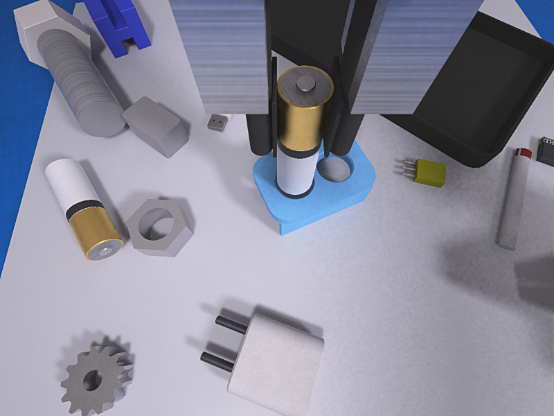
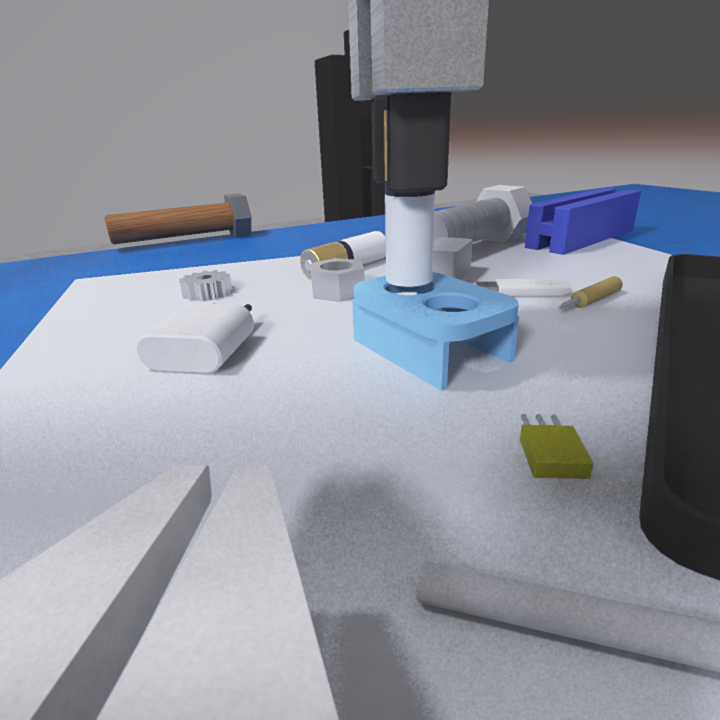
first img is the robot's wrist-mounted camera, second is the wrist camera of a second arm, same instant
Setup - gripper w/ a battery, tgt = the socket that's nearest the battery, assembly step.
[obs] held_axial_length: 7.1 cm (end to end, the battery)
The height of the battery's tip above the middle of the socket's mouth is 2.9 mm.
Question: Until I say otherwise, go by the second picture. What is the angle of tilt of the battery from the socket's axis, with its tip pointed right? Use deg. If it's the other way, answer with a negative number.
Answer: 0

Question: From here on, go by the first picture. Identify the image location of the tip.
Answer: (294, 179)

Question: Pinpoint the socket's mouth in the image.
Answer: (294, 181)

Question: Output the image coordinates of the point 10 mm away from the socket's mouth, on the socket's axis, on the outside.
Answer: (295, 172)

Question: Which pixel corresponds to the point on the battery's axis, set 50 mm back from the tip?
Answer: (301, 122)

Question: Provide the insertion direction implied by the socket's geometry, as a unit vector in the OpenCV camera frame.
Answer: [0.00, 0.39, 0.92]

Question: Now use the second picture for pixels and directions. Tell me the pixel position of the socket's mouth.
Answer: (409, 286)

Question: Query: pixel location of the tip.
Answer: (409, 280)

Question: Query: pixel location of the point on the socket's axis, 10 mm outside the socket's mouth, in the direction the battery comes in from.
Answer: (409, 265)

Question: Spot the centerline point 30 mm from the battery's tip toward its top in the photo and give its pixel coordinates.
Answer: (409, 212)

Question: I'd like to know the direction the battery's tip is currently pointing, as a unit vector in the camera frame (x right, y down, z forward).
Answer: [0.04, 0.89, 0.45]

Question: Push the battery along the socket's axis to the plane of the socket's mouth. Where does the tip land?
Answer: (409, 286)

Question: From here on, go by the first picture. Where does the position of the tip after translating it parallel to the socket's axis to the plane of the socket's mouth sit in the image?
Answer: (294, 181)
